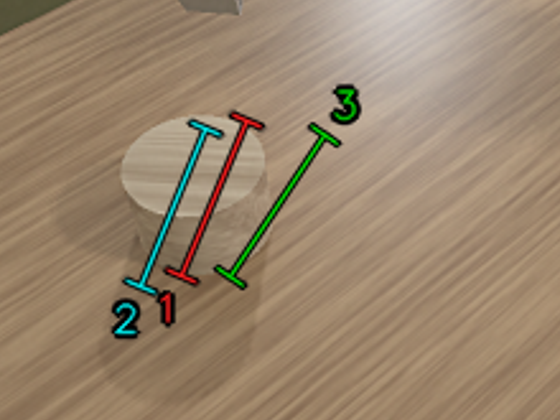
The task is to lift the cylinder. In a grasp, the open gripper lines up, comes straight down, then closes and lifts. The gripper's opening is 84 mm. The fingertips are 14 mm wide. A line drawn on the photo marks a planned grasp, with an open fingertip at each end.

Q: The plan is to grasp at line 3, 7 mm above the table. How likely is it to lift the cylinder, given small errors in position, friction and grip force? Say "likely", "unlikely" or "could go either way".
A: unlikely
